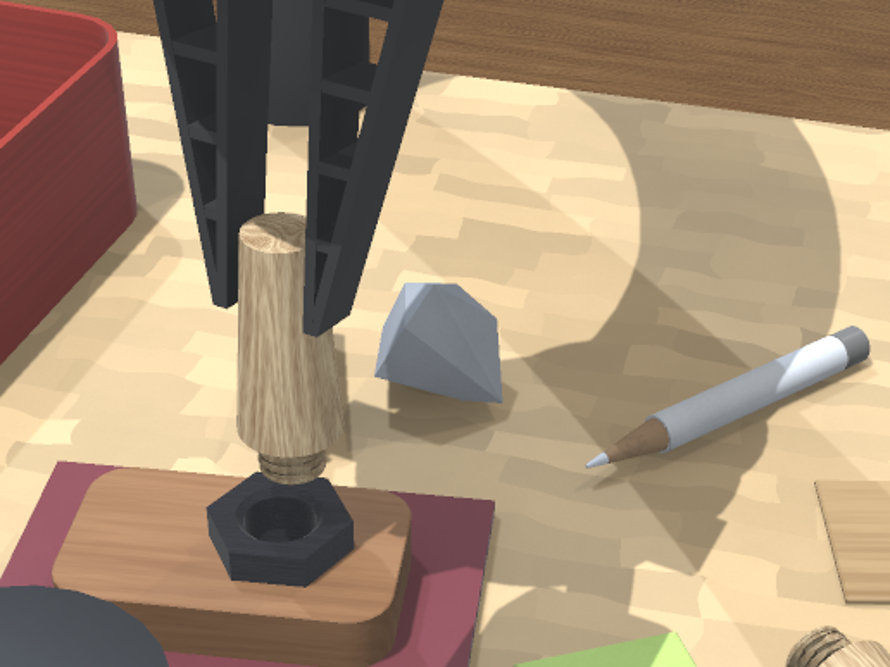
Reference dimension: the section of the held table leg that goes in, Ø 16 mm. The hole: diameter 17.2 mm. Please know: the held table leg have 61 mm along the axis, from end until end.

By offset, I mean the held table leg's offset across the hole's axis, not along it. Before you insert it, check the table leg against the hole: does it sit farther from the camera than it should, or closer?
Farther
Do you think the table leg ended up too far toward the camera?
No
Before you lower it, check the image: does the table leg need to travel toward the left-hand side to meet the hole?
Yes
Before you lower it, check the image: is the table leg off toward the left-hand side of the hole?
No
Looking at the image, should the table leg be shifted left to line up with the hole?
Yes
